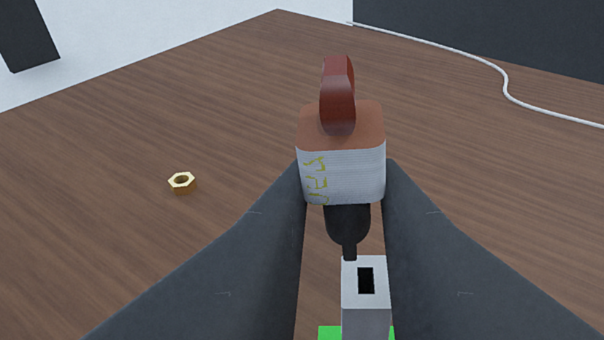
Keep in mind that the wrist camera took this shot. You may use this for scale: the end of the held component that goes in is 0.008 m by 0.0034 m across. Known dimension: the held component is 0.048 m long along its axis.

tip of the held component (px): (350, 252)
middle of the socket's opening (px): (365, 280)
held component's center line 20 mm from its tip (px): (345, 189)
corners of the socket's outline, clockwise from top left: (358, 267), (372, 267), (373, 293), (359, 293)
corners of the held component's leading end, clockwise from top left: (345, 243), (355, 243), (355, 261), (345, 261)
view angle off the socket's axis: 38°
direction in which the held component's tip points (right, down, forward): [0.06, 0.76, 0.65]
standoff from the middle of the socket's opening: 11 mm
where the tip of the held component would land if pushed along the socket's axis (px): (350, 280)

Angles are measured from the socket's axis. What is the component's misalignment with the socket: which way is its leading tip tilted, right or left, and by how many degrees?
Right, 4 degrees
